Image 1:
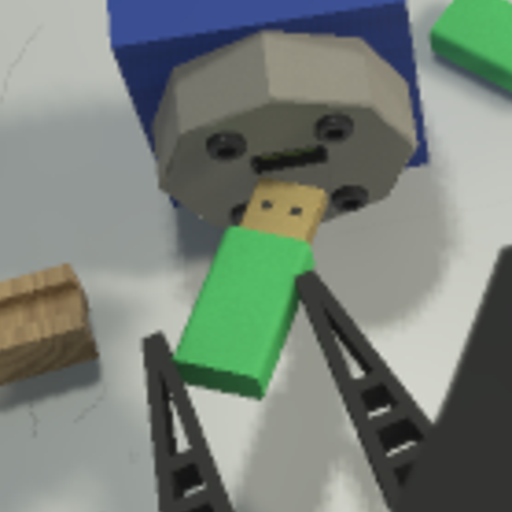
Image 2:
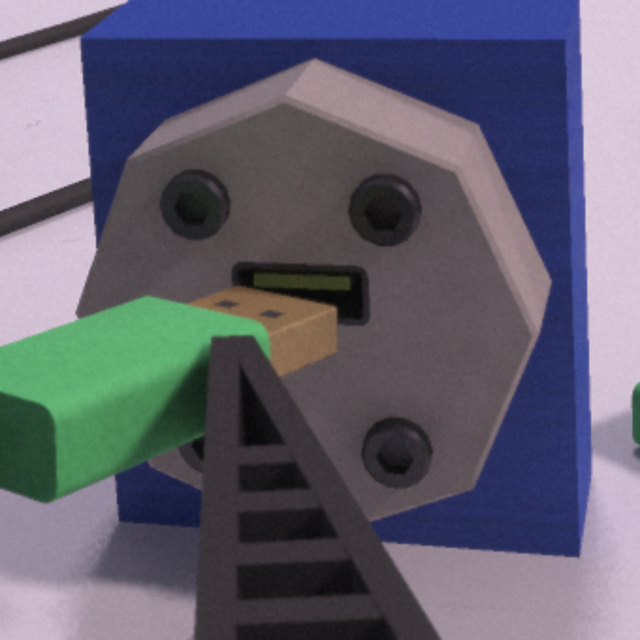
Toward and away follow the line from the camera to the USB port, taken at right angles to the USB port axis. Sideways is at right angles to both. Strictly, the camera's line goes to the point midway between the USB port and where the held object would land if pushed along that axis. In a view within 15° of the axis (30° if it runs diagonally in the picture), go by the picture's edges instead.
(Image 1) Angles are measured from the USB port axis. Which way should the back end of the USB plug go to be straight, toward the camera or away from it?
Away from the camera, by 4.7°.
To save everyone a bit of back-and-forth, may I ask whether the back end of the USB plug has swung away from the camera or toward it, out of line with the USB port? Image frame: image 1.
Toward
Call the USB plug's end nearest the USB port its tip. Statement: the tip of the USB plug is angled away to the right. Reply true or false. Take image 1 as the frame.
true
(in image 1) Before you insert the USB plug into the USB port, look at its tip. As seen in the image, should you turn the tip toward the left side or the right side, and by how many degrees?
The left side, 24.7 degrees
